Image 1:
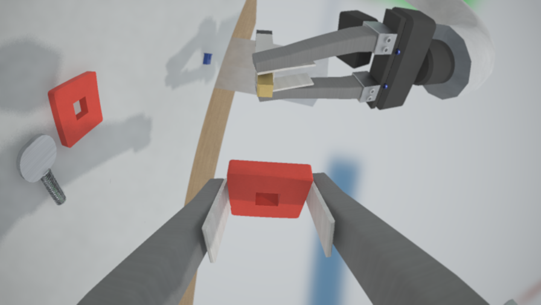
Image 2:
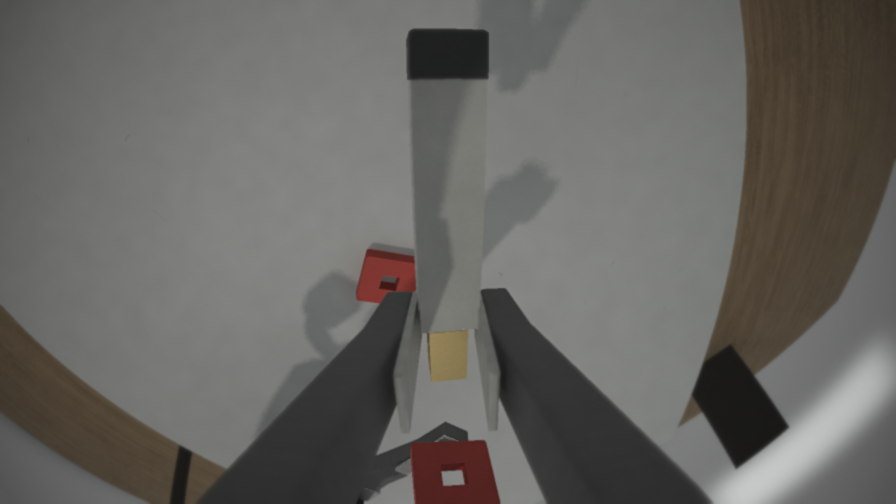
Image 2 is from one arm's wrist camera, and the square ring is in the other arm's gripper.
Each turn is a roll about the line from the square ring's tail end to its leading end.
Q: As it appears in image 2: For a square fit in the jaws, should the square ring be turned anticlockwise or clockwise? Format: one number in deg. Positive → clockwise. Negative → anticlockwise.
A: +7
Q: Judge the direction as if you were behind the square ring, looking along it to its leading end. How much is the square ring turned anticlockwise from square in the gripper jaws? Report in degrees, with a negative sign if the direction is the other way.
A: -7
